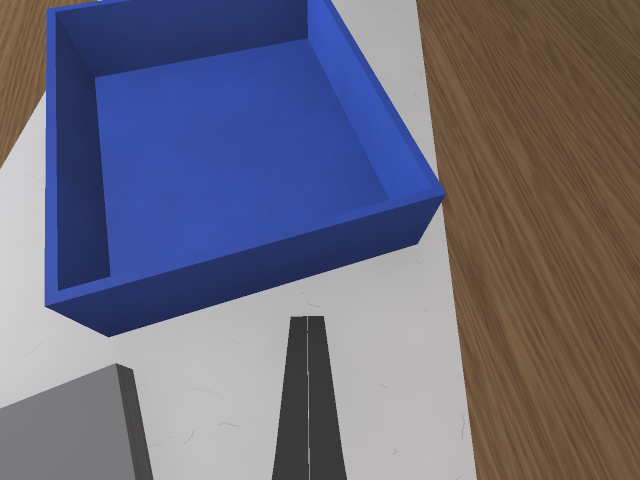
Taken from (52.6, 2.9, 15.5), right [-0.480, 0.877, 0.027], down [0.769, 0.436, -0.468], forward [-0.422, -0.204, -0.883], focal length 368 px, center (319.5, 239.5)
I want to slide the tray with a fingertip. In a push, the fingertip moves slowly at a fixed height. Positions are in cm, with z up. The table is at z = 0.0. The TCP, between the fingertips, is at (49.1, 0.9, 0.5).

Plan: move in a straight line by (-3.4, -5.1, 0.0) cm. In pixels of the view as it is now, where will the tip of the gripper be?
(249, 212)

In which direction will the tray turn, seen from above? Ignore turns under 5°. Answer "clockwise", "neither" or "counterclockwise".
neither
